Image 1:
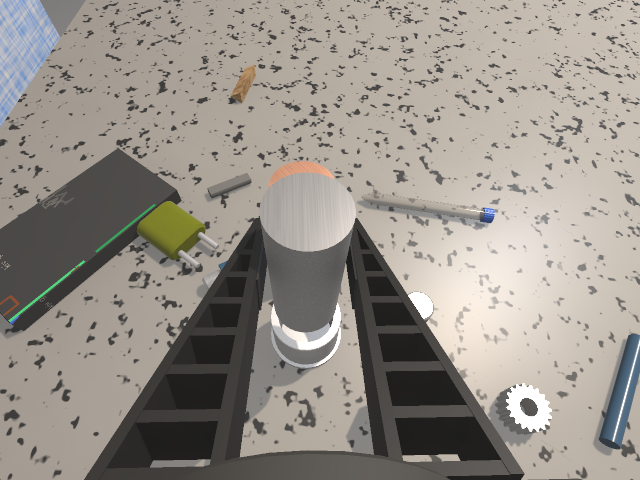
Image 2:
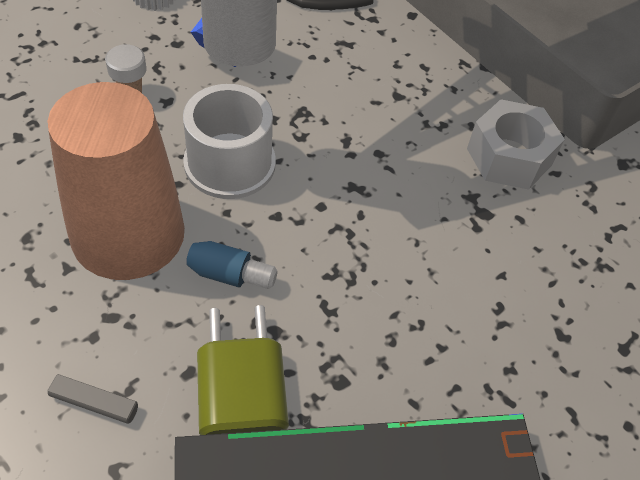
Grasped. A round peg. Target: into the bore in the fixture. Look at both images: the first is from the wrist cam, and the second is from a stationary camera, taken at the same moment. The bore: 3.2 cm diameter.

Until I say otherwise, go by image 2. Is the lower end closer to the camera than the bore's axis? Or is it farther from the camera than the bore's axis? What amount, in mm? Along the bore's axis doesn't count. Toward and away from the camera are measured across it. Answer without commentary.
4.8 mm farther

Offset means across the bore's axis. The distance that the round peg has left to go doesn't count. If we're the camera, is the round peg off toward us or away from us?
away from us

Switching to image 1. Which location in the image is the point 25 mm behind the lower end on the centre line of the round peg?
[306, 280]

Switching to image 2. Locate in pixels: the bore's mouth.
[228, 114]

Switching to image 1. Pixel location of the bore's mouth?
[305, 315]

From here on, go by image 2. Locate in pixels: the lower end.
[239, 42]

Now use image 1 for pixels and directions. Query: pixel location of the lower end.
[305, 301]

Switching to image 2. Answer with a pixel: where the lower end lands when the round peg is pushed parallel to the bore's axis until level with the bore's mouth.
[241, 107]

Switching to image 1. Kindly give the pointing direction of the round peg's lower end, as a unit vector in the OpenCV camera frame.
[-0.04, 0.51, 0.86]

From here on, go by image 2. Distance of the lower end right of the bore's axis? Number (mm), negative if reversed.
+6.1

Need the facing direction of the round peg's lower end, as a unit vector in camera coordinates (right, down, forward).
[-0.07, 0.59, 0.81]

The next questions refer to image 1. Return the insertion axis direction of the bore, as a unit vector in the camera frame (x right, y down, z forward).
[-0.03, 0.52, 0.85]

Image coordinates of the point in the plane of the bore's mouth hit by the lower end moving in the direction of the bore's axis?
[305, 327]

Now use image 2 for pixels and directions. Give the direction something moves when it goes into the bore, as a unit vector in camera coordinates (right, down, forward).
[-0.07, 0.57, 0.82]

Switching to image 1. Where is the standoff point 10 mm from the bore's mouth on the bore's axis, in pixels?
[305, 308]

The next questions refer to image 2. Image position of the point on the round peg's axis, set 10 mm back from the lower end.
[239, 22]

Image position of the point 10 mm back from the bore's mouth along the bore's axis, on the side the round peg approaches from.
[227, 98]

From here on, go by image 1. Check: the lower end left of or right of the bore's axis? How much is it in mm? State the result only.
0.2 mm left

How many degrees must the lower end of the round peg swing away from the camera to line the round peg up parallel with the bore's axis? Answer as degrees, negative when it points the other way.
-1
